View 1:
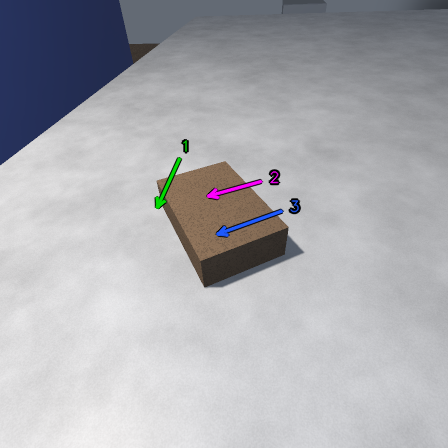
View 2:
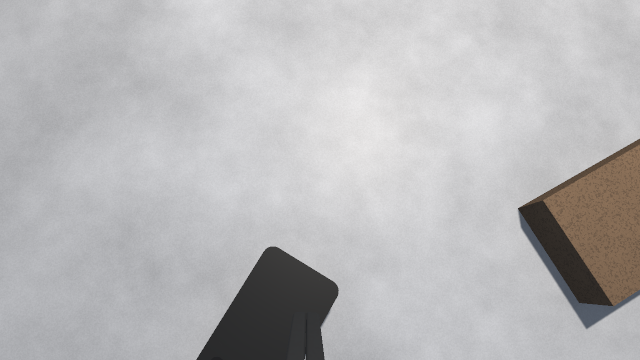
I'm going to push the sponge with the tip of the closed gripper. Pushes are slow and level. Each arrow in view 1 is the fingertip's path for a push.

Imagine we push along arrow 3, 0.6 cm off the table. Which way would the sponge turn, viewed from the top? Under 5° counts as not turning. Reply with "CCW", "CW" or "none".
CW
